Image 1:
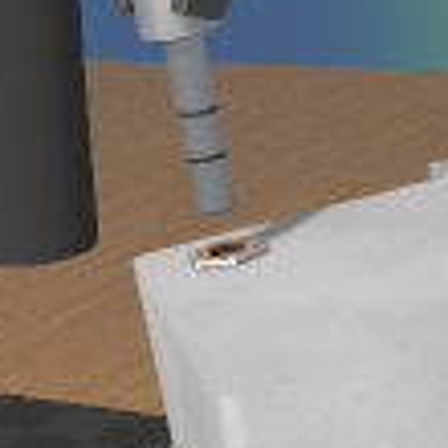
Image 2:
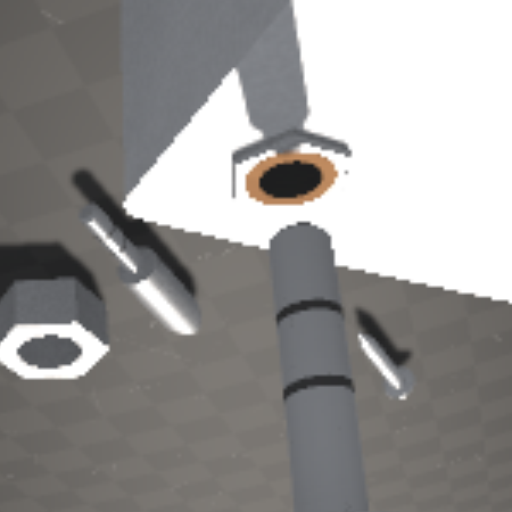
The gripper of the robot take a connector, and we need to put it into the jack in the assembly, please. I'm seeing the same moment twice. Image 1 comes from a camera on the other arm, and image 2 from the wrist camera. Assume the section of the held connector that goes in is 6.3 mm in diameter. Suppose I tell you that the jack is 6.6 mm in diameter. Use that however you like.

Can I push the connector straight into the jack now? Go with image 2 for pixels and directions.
Yes. It's lined up and straight, so slide it straight in.
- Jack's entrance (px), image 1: (226, 248)
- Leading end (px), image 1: (218, 211)
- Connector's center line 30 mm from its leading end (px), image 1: (181, 30)
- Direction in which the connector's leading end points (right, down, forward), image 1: [0.18, 0.96, 0.21]
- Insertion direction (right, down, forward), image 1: [0.18, 0.96, 0.21]
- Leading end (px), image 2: (298, 234)
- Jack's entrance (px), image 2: (290, 179)
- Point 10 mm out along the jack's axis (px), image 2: (302, 264)
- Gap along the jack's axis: 6.5 mm
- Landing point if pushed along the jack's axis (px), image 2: (290, 180)
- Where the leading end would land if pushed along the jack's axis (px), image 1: (226, 249)
